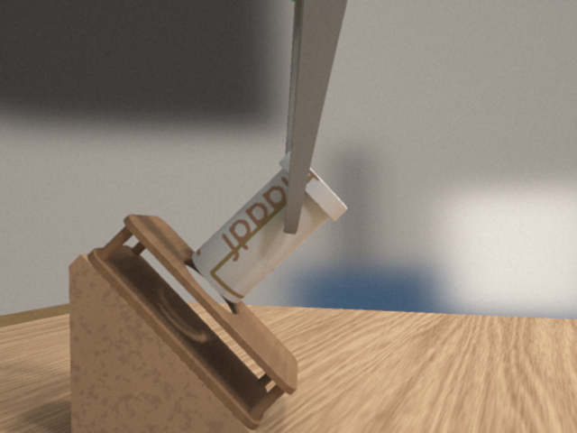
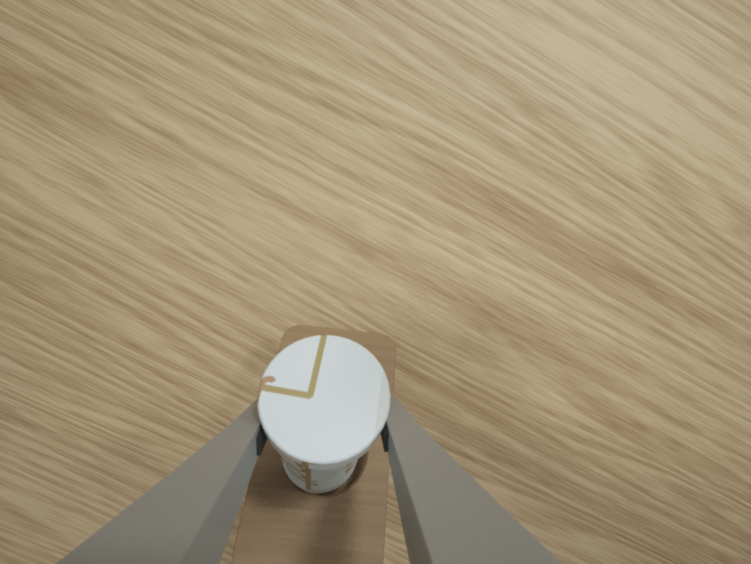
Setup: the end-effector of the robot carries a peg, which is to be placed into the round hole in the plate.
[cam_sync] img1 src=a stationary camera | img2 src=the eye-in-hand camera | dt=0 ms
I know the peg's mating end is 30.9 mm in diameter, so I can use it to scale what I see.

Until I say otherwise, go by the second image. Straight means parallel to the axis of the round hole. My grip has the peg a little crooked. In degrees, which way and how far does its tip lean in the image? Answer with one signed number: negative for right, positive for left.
3°
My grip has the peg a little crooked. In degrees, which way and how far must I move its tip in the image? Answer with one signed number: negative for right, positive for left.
-3°
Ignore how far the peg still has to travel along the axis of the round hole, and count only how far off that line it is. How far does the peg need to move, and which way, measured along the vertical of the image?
1 mm toward the top
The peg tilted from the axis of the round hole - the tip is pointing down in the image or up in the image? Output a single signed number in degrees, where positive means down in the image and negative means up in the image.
0
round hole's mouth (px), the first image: [212, 285]
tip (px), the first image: [215, 278]
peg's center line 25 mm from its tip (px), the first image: [254, 241]
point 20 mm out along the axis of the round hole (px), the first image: [242, 255]
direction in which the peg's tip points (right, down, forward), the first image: [-0.72, 0.69, 0.07]
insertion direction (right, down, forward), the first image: [-0.72, 0.70, 0.01]
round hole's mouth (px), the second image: [325, 450]
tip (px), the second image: [320, 451]
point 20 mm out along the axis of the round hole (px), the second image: [323, 437]
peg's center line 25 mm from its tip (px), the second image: [321, 434]
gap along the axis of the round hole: 3 mm
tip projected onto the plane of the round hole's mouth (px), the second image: [320, 453]
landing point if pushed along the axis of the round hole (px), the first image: [210, 283]
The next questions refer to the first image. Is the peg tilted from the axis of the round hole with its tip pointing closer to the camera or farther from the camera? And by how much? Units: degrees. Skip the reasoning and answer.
3° farther
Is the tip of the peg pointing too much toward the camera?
No
